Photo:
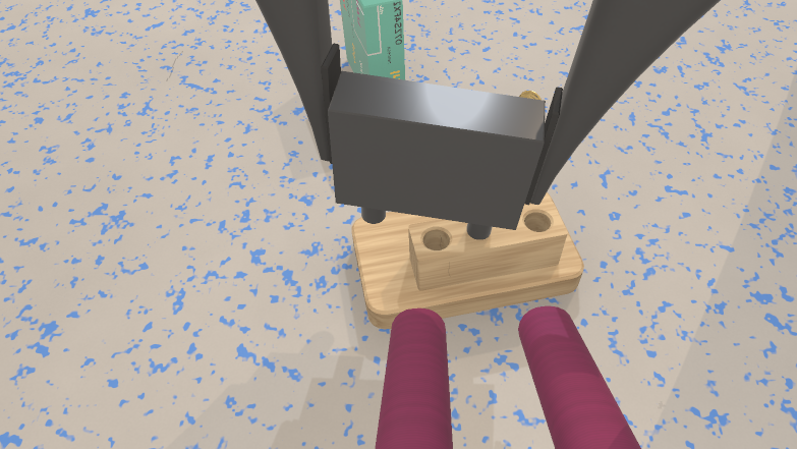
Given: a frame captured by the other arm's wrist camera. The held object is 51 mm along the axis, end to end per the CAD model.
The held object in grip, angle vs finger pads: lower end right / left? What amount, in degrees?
0°
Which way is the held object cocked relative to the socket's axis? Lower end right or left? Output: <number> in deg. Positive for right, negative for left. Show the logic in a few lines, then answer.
Lower end at (426, 223)
50 mm back along its center line: (439, 108)
If it were straight, that would be at (425, 102)
The difference has a component of 13.8 px right
At about 3.65 px/mm, that's 13.8 / 3.65 = 3.8 mm
Its back end leans asin(3.8 / 50) = 4° that way, so its lower end points left
So: -4
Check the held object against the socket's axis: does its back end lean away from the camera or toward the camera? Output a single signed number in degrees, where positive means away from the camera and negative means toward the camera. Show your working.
If it were straight, the held object would be seen about 41° from end-on
It's seen about 39° from end-on
Its back end leans 41 - 39 = 2° toward the camera, so its lower end points away from the camera
So: -2
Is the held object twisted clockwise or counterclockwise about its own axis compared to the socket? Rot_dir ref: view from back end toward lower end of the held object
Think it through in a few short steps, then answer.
Across its lower end, its midline runs from (362, 213) to (490, 233)
Matched to the socket, that would run from (361, 232) to (487, 214)
So it's rolled about 21° clockwise
So: Clockwise
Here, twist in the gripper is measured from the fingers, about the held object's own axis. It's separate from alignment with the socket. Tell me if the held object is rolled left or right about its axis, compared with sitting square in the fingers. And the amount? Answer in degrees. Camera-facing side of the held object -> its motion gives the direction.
4° right
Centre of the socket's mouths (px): (487, 229)
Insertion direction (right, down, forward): [0.00, 0.60, 0.80]
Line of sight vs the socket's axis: 41°
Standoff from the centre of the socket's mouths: 1.9 mm
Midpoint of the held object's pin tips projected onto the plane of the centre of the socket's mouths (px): (426, 226)
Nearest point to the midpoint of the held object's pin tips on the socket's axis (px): (488, 225)
